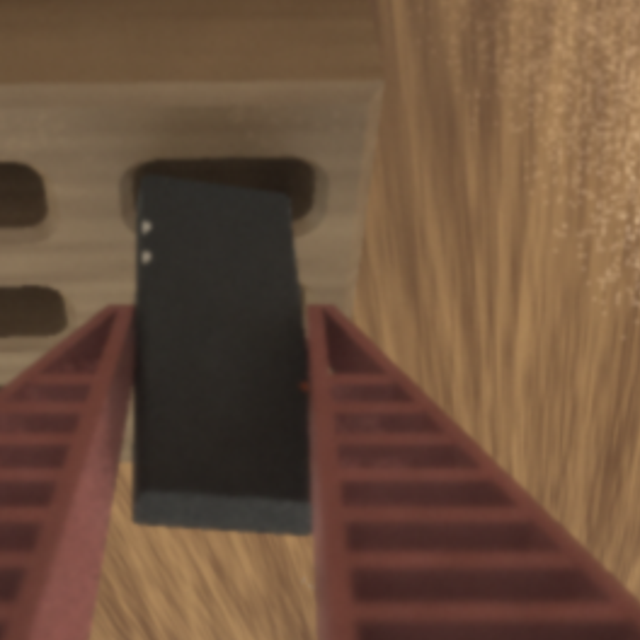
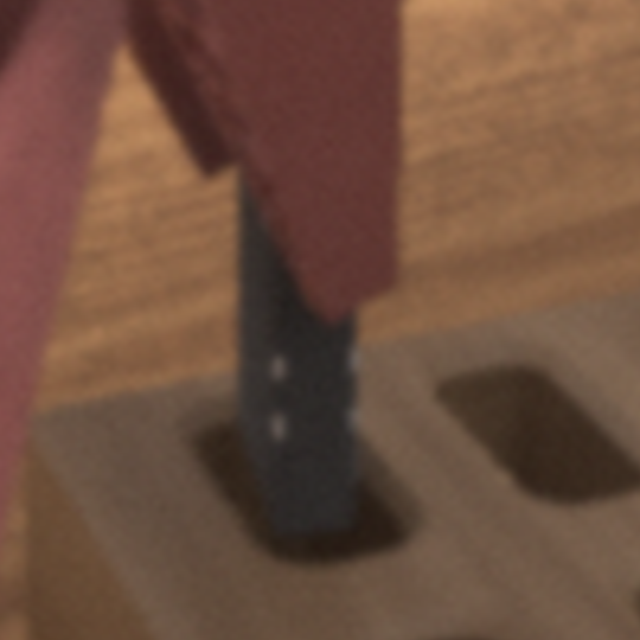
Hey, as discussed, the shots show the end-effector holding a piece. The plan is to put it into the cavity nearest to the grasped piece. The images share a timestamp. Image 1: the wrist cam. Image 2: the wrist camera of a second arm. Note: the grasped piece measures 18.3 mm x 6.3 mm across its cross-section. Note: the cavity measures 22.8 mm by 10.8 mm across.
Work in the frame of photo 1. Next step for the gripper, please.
Turn the piece 12° counterclockwise, as seen from its rear end. Then push it straight in.

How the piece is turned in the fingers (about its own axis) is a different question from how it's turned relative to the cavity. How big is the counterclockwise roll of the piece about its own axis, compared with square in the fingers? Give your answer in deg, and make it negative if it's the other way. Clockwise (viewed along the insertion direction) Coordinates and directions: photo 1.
-14

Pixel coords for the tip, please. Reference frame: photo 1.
(213, 202)

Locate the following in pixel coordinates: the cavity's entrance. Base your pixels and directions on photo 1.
(224, 200)

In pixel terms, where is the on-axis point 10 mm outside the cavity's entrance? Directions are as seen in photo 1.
(227, 257)

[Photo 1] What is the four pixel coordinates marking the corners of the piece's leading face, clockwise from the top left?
(142, 172), (291, 194), (278, 231), (135, 211)

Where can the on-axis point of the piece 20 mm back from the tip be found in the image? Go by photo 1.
(219, 322)

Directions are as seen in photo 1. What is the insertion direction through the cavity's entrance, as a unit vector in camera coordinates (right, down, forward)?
[-0.07, -0.78, 0.62]

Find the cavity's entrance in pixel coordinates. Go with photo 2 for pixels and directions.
(297, 471)

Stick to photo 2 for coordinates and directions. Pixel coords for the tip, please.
(294, 467)

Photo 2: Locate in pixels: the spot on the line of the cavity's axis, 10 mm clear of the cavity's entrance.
(300, 359)

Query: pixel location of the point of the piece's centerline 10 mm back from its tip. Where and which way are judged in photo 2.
(295, 354)

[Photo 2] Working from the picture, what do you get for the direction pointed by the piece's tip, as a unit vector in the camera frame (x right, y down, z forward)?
[-0.05, 0.92, 0.38]

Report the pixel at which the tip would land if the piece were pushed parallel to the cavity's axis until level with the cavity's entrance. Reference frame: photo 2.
(294, 483)

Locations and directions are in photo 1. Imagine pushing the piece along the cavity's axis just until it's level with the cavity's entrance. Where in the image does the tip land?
(212, 195)

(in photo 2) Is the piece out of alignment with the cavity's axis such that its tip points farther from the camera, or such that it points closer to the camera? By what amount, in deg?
0°
